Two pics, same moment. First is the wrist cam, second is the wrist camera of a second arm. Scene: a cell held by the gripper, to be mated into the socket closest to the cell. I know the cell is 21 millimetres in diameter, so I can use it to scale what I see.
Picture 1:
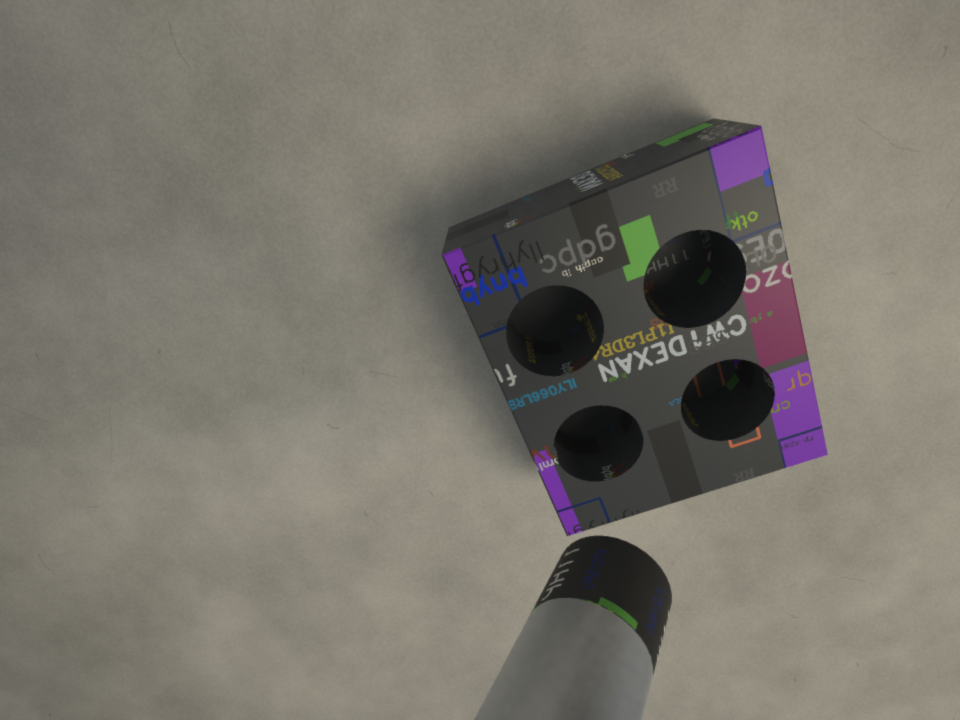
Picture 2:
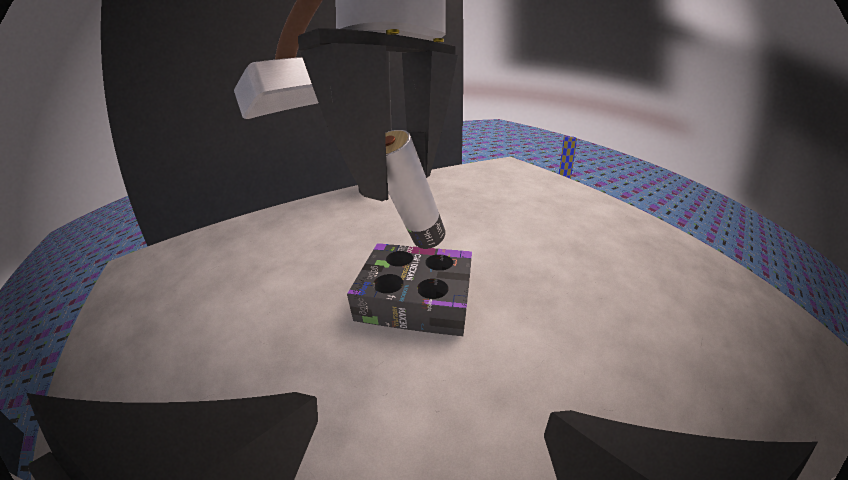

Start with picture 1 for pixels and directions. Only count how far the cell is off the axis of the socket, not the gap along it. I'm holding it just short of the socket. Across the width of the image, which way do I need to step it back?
To the right.
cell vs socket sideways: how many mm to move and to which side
4.8 mm, right
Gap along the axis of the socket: 46.2 mm
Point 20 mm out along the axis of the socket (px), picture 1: (613, 493)
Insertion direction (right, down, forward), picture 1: [0.00, -0.42, 0.91]
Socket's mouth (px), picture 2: (432, 288)
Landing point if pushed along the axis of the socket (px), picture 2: (429, 292)
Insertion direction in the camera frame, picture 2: [0.02, 0.86, 0.51]
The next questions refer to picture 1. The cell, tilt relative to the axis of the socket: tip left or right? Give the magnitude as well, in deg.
Right, 23 deg
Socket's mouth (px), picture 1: (598, 444)
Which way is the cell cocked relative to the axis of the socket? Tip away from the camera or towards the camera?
Away
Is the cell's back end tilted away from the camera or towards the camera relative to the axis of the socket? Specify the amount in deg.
Towards, 10 deg
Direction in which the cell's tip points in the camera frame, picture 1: [0.43, -0.34, 0.84]
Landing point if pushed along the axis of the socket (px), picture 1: (578, 445)
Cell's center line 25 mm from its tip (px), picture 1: (570, 692)
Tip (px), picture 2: (429, 235)
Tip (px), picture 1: (613, 583)
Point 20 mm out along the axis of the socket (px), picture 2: (432, 265)
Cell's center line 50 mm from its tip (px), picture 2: (402, 174)
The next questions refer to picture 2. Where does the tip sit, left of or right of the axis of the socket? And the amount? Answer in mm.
Left, 2.3 mm
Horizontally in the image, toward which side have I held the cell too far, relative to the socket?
The left.
